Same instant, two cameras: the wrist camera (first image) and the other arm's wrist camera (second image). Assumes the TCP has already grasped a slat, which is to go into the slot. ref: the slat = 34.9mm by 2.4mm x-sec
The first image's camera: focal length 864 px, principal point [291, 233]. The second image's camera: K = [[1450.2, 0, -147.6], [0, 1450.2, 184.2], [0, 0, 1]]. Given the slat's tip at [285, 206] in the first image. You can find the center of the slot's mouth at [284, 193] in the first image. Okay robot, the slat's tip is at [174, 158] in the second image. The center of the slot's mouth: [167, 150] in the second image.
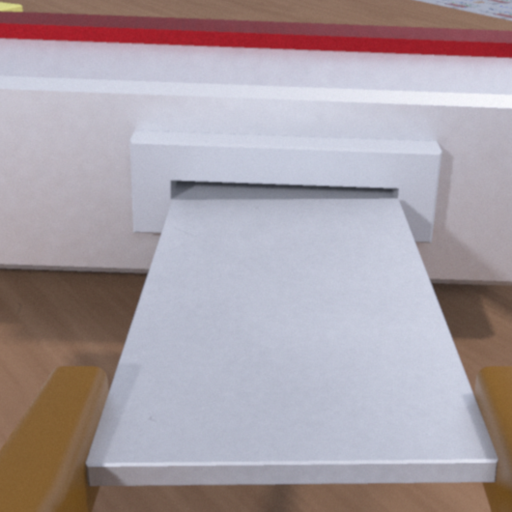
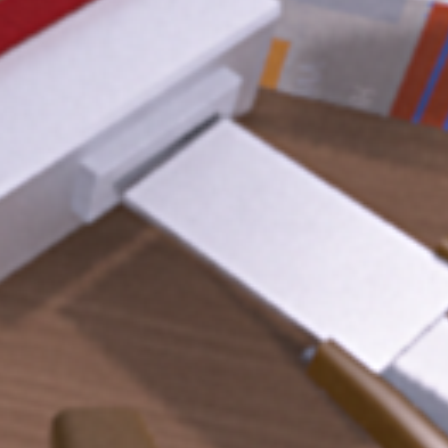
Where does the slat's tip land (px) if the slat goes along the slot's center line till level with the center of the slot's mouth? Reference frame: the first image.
[285, 200]
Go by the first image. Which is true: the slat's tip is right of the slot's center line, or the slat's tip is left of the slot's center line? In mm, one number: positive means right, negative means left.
0.2
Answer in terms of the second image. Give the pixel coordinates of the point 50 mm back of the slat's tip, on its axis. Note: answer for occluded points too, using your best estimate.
[360, 287]
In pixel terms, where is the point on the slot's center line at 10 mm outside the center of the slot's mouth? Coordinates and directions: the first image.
[284, 218]
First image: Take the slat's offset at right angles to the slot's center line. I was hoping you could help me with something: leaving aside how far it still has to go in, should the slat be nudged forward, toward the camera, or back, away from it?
forward
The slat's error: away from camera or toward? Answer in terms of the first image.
Away from the camera.
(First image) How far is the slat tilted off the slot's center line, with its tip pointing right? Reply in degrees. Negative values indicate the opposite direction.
-0.9
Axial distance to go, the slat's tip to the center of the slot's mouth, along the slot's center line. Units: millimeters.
2.3 mm
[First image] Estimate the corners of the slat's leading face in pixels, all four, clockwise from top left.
[172, 199], [398, 198], [397, 212], [173, 213]
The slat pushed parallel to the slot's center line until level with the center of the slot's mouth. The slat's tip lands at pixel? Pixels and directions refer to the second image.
[166, 153]
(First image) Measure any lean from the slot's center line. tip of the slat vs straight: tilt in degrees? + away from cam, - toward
+1.8°
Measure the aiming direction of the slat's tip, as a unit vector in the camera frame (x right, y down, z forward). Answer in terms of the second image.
[-0.66, -0.54, 0.53]
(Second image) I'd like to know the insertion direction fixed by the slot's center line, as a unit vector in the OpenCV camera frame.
[-0.64, -0.57, 0.51]
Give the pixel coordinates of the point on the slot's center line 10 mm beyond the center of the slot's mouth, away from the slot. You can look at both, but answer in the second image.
[201, 175]
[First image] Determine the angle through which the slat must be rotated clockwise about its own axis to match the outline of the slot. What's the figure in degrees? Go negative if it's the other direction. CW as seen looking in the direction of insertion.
2.2
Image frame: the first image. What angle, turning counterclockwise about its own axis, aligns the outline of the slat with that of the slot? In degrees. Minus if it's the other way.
-2.2
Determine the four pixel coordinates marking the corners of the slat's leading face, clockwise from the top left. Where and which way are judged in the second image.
[122, 194], [225, 117], [223, 125], [121, 201]
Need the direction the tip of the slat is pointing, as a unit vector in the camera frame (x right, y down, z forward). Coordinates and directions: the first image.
[-0.02, -0.38, 0.93]
